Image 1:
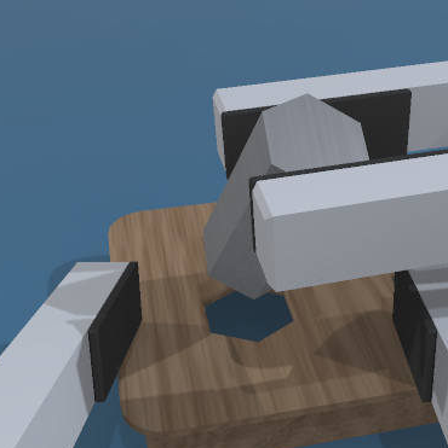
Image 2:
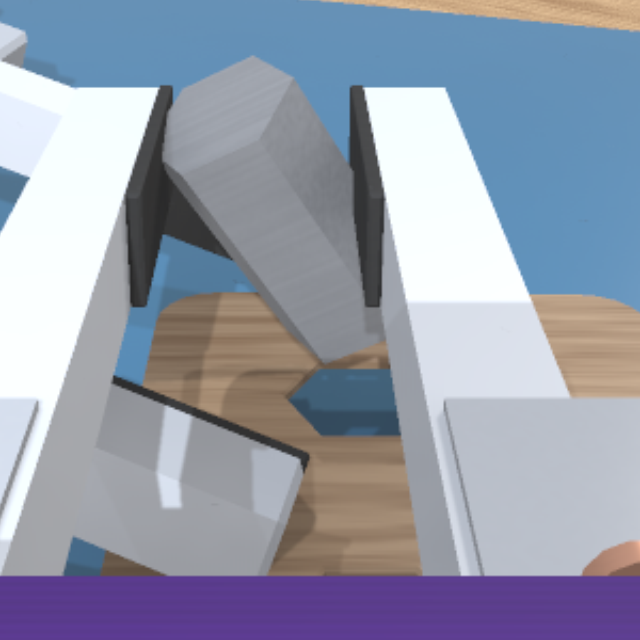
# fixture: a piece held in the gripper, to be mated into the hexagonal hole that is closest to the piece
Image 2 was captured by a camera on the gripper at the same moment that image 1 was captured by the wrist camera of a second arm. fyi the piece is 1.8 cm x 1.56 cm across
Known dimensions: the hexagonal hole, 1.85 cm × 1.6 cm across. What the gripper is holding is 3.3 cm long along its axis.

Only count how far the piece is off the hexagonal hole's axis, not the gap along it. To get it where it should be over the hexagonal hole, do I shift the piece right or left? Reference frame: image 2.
right
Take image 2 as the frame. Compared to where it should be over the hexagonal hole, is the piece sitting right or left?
left
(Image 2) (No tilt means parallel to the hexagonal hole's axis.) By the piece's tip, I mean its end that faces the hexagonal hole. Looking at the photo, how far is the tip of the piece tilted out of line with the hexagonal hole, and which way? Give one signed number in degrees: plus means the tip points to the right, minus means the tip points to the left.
26°
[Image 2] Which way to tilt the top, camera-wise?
Away from the camera.
